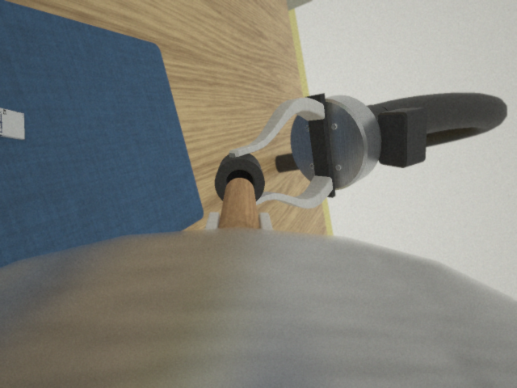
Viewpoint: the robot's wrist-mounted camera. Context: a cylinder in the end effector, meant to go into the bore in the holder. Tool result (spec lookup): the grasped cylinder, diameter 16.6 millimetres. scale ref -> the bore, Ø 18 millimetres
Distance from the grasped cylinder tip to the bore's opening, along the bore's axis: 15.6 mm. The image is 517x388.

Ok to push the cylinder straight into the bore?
Yes. It's lined up and straight, so guide it straight in.
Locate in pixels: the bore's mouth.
(239,183)
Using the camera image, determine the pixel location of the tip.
(239,190)
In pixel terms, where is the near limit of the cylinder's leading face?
(239,180)
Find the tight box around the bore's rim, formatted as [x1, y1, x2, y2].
[225, 170, 253, 197]
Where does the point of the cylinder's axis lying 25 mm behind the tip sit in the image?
(239,205)
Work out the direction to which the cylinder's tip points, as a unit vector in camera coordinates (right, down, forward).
[-0.06, -0.30, 0.95]
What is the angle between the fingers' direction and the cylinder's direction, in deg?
0
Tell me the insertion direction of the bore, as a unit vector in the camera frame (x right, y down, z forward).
[-0.06, -0.30, 0.95]
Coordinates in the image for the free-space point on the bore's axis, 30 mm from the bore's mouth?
(239,198)
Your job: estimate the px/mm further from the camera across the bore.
1.5
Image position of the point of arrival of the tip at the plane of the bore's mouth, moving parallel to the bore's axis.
(239,183)
